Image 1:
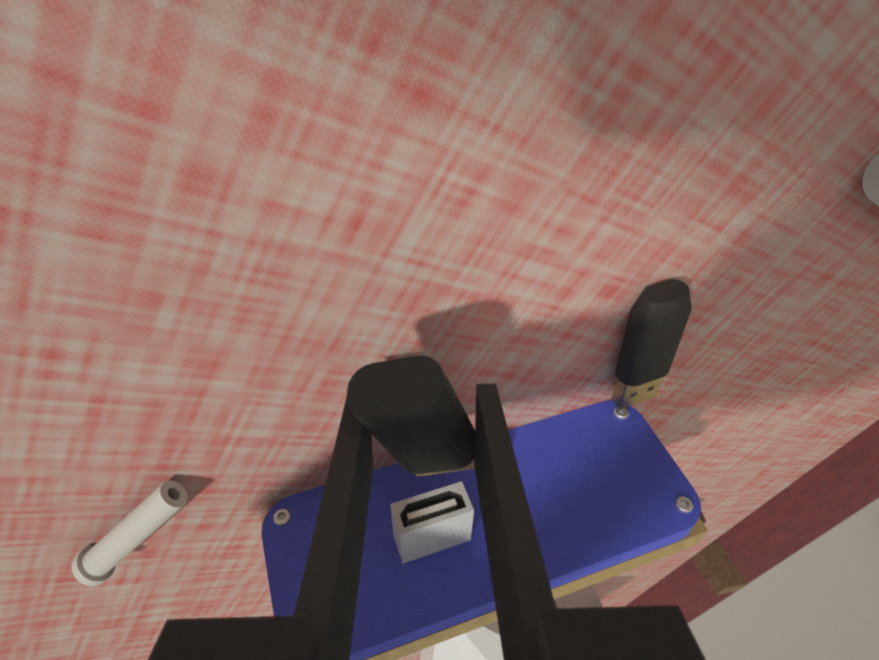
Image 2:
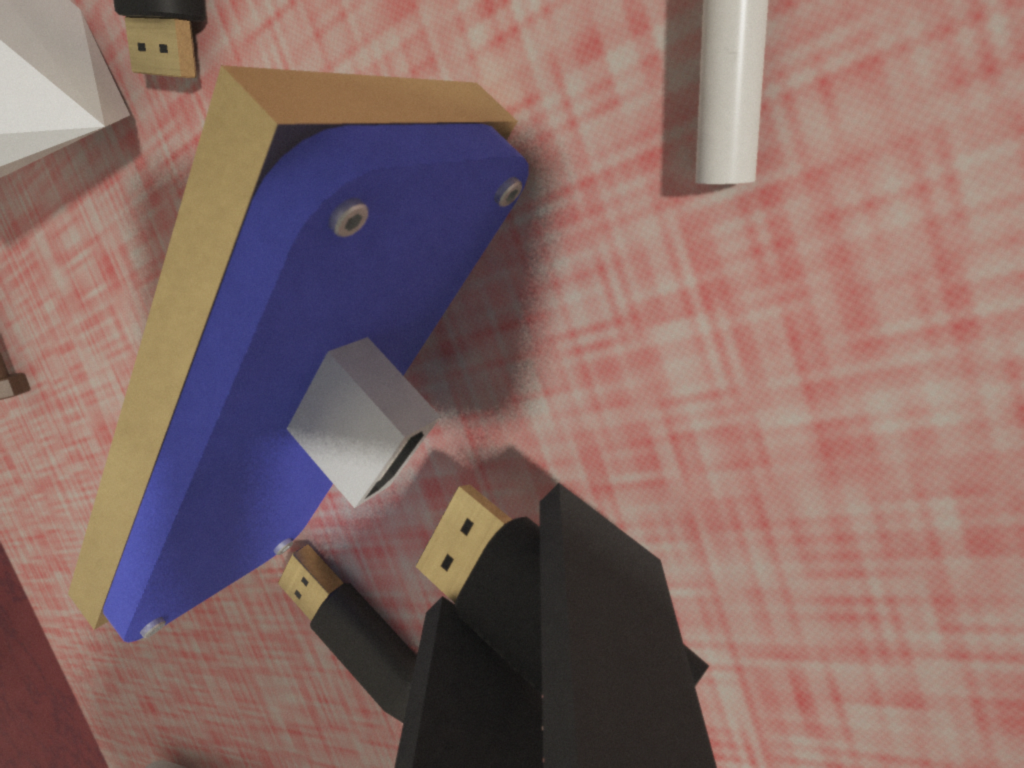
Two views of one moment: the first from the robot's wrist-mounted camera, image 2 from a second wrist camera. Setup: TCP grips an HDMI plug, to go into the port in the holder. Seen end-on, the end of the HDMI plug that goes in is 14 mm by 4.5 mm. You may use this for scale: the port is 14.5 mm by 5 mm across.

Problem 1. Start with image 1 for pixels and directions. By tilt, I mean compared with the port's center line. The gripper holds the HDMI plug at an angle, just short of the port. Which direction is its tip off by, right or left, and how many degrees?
Right, 14 degrees

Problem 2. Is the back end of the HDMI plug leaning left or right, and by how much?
Left, 14°

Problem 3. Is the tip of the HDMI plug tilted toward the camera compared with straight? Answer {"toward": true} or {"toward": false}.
{"toward": false}

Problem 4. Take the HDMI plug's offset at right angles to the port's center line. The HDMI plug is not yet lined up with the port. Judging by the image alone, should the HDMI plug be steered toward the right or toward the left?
Toward the left

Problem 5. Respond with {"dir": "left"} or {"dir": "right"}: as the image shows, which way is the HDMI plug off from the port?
{"dir": "right"}

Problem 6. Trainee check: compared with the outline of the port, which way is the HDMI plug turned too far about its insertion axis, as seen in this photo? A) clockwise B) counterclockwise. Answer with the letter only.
A

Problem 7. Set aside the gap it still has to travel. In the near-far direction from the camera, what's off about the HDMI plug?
It's too far from the camera.

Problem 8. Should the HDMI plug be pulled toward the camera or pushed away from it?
pulled

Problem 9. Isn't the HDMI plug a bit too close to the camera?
No
